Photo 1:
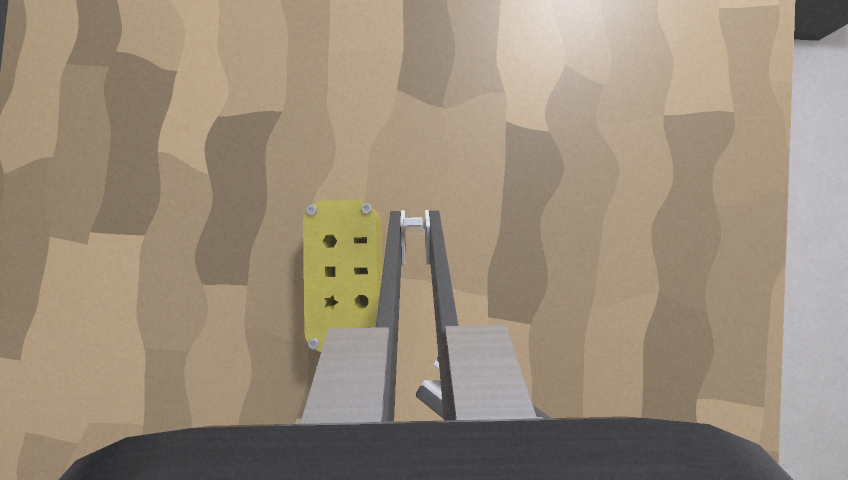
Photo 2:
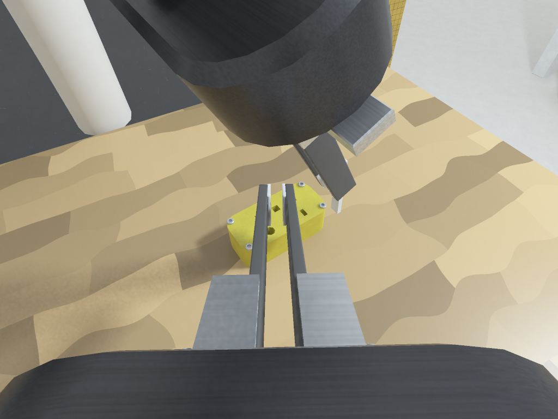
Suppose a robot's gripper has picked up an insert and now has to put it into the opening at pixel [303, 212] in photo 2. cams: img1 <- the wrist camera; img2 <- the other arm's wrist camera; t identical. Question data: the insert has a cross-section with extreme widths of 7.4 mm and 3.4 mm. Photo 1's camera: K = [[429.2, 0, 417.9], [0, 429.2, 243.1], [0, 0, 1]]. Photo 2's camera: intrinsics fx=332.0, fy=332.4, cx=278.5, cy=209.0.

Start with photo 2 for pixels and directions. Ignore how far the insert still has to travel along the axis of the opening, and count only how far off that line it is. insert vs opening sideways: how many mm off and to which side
26.0 mm, right

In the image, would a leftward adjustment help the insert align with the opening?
Yes

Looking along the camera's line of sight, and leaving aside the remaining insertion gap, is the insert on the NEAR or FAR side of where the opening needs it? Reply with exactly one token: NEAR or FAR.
NEAR
